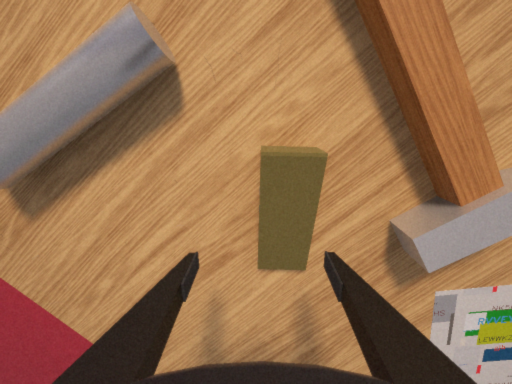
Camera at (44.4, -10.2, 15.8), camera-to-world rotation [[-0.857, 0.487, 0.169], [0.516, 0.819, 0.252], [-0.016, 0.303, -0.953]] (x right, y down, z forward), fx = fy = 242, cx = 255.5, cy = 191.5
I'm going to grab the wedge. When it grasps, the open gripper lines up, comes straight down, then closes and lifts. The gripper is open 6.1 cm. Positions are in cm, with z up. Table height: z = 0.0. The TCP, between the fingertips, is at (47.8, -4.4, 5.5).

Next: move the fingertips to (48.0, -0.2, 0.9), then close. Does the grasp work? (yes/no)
no

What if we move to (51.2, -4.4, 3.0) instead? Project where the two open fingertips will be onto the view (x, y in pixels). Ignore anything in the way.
(163, 260) and (262, 260)

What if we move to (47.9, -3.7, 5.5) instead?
(206, 271) and (329, 271)
